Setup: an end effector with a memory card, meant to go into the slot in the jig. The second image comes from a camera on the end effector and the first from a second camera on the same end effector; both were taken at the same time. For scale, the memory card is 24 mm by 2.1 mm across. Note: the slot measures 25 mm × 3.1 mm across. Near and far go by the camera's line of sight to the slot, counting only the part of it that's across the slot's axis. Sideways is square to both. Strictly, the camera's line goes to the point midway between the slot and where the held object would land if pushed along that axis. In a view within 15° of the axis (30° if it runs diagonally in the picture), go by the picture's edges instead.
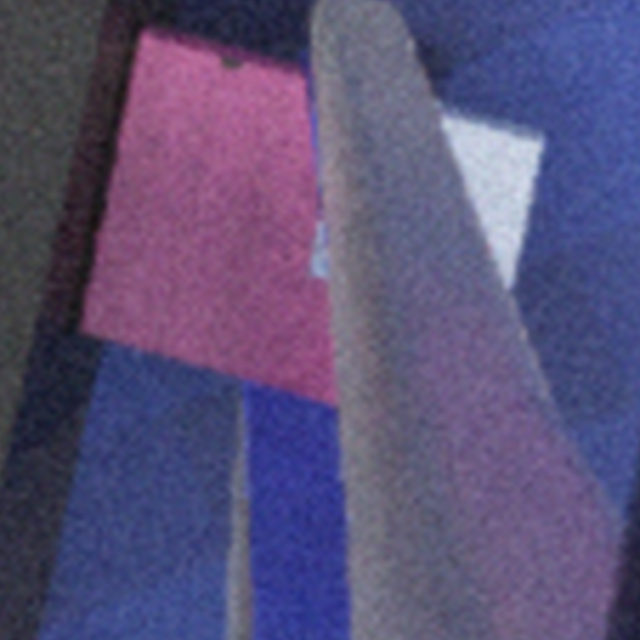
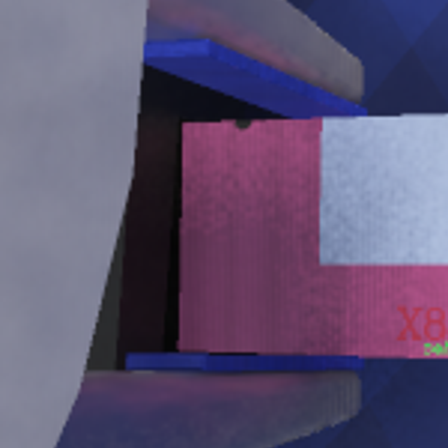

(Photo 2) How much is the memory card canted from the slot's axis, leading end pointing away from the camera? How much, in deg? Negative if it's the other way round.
-17

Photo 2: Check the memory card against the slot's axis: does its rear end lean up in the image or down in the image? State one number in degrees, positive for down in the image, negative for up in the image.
3

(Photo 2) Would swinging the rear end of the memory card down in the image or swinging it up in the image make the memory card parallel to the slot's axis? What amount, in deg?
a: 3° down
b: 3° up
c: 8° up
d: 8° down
b

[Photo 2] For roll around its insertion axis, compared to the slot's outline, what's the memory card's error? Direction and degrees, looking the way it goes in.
Counterclockwise 5°

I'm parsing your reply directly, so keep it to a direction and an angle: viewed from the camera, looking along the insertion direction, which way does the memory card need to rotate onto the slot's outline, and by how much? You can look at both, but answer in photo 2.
clockwise 5°
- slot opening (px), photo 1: (107, 171)
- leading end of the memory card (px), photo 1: (112, 175)
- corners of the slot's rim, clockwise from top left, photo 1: (133, 19), (149, 11), (80, 322), (62, 336)
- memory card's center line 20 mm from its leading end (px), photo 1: (357, 245)
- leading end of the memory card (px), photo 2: (184, 237)
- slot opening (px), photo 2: (181, 236)
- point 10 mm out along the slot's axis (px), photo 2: (244, 233)
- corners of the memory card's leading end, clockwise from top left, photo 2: (181, 123), (192, 125), (187, 350), (177, 350)
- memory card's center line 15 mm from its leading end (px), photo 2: (309, 237)
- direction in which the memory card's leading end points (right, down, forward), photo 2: [-0.91, -0.04, 0.41]
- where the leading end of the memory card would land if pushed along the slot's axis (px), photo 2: (181, 237)
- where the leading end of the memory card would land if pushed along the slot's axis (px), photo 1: (106, 173)
